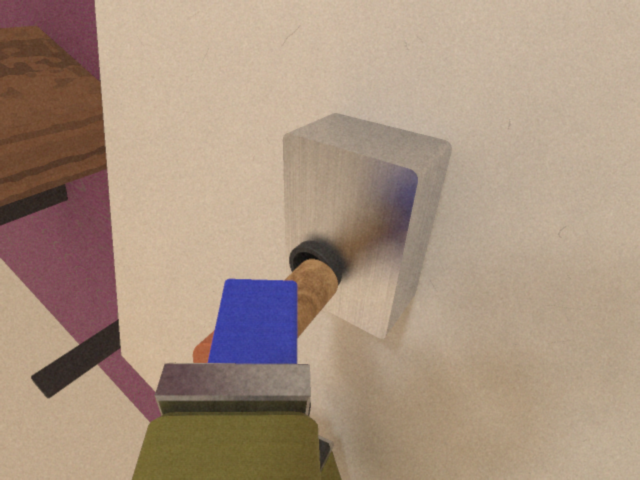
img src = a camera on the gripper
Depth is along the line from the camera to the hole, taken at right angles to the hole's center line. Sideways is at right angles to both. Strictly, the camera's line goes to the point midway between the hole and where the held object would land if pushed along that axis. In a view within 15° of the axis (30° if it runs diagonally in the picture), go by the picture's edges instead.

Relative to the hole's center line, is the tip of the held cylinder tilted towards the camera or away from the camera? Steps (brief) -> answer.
If it were straight, the held cylinder would be seen about 52° from end-on
It's seen about 45° from end-on
Its tail end leans 52 - 45 = 7° towards the camera, so its tip points away from the camera
So: Away
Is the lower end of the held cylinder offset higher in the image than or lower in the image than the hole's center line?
Lower
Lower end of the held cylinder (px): (317, 279)
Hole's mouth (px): (310, 271)
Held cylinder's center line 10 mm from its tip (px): (305, 292)
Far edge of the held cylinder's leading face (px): (306, 289)
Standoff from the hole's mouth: 1.3 mm
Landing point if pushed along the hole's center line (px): (319, 277)
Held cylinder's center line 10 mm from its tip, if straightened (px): (303, 292)
